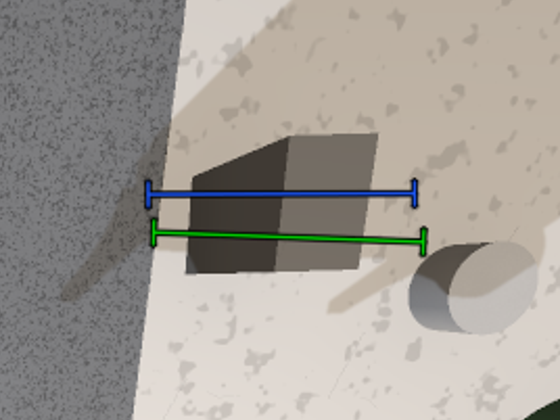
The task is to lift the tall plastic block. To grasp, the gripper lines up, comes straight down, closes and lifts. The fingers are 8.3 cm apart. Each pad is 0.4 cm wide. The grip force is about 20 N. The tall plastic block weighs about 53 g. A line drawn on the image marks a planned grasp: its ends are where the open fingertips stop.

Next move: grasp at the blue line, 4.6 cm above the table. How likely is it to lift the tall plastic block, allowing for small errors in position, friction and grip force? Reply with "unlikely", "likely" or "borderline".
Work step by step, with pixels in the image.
Open fingertips: (148, 194) and (414, 193)
Way in: clear.
The fingers overlap it by 2.7 cm from their tips.
Width at the pads: 2.3 cm
Once gripped, the pads press on it head-on.
Weight: about 53 g
Center of mass: (264, 216), 0.6 cm horizontally from the middle of where it's gripped
The pads can hold that.
Answer: likely
